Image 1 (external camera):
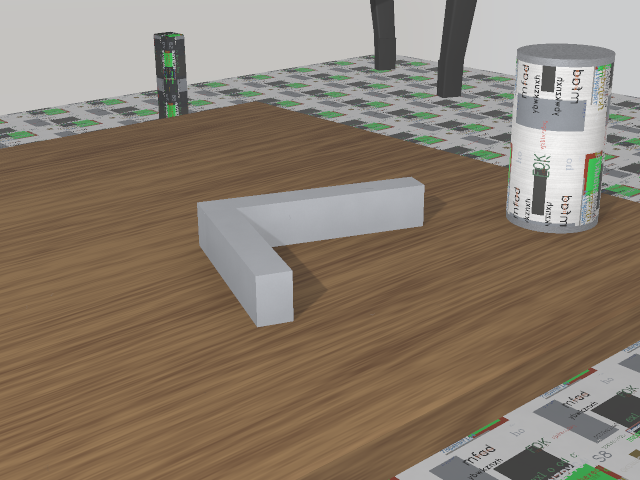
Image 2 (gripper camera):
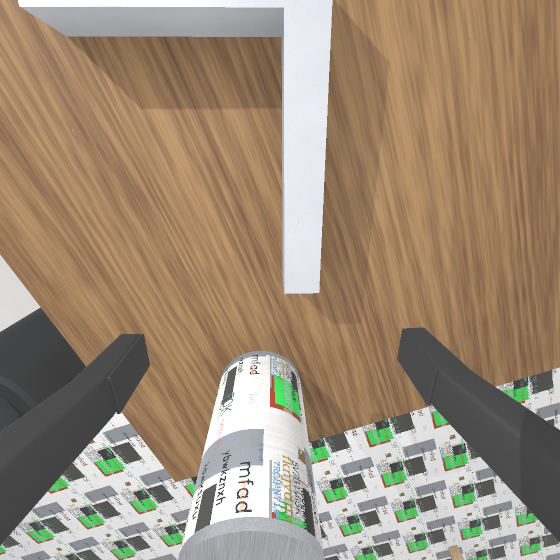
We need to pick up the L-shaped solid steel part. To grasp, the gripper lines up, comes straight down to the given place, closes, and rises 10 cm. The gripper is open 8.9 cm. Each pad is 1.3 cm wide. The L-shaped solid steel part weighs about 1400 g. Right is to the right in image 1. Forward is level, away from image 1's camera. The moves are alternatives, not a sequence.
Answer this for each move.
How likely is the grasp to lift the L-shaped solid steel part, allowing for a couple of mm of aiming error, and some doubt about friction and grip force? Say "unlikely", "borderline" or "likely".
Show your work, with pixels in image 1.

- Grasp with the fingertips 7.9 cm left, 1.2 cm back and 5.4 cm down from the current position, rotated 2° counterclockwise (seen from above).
Open fingertips: (275, 149) and (323, 183)
Their height above the table: 5.3 cm
Way in: clear.
Between the pads: nothing. They close 2.2 cm short of it.
Answer: unlikely

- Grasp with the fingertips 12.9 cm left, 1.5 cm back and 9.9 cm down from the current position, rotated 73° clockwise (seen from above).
Open fingertips: (168, 243) and (278, 215)
Their height above the table: 0.8 cm
Way in: clear.
The fingers overlap it by 2.3 cm from their tips.
They meet a corner or a slope.
That's too steep for friction to hold.
Answer: unlikely
